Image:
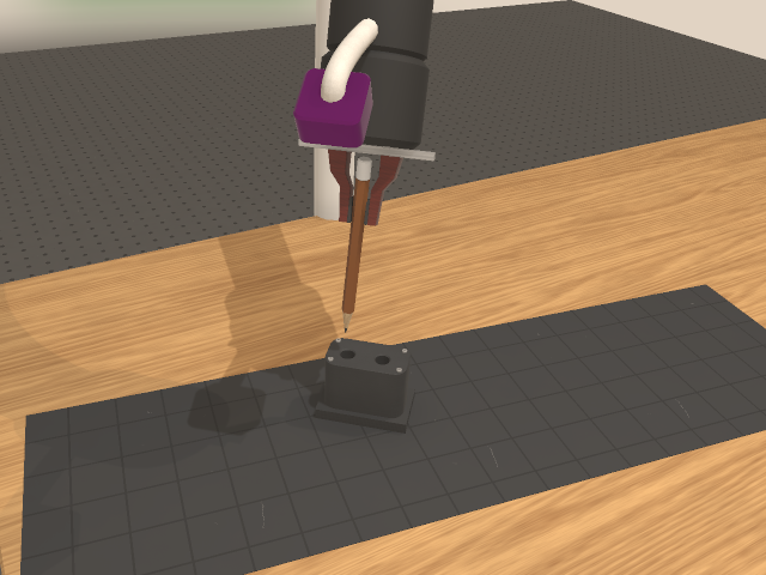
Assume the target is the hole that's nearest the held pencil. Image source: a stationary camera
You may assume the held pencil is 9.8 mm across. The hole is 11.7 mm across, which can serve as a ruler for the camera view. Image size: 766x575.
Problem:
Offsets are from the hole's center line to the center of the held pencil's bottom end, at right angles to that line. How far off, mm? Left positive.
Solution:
2.0 mm

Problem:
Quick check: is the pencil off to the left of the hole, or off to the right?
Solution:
It's off to the left.

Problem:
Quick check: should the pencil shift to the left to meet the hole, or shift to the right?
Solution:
It should shift to the right.

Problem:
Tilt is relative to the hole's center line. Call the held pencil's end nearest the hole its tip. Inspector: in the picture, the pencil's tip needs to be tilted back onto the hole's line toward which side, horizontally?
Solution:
Right

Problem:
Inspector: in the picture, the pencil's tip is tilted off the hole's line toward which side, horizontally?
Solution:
Left

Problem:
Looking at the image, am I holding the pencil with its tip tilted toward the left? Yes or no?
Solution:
Yes
